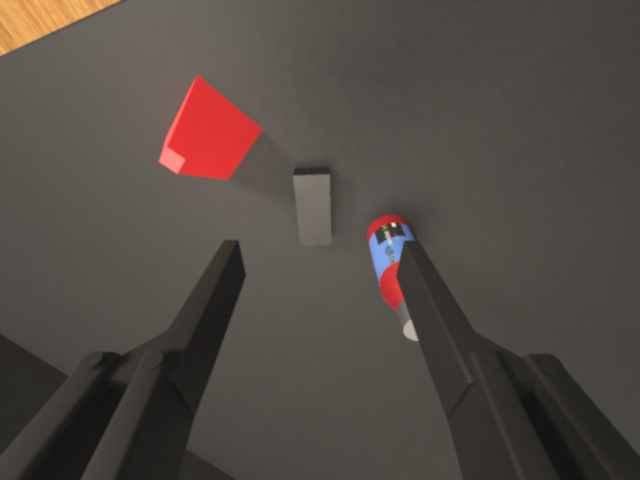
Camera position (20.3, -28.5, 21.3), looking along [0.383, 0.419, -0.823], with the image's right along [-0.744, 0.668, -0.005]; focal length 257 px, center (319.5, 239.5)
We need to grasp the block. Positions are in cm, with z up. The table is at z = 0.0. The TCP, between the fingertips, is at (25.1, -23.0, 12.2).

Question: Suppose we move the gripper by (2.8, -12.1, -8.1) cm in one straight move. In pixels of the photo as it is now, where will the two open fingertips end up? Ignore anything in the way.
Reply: (73, 66) and (201, 66)

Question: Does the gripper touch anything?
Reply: No.

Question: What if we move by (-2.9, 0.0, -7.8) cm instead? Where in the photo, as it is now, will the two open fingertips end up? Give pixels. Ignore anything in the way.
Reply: (300, 161) and (408, 161)

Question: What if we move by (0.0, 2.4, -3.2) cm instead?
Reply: (287, 248) and (407, 248)

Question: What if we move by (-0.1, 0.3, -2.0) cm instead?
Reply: (257, 236) and (394, 236)

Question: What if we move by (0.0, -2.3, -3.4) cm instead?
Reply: (224, 192) and (359, 192)
